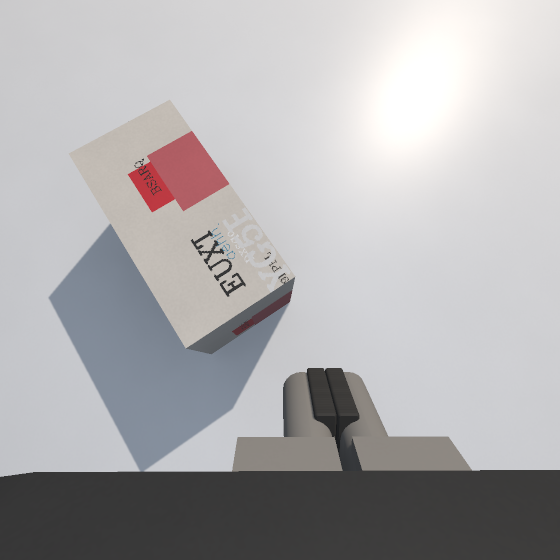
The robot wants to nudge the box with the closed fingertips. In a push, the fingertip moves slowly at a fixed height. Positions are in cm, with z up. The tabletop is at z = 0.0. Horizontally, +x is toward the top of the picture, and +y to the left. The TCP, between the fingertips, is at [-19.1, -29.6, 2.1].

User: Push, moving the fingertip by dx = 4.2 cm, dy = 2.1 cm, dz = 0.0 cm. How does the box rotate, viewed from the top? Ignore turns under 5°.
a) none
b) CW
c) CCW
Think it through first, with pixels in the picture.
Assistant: The push goes from [323, 395] to [259, 271].
In the picture, it goes mostly up.
The center of mass is at [192, 236].
The push's line passes right of the center of mass.
Pushing up, right of the center of mass, turns it counterclockwise.
Answer: c
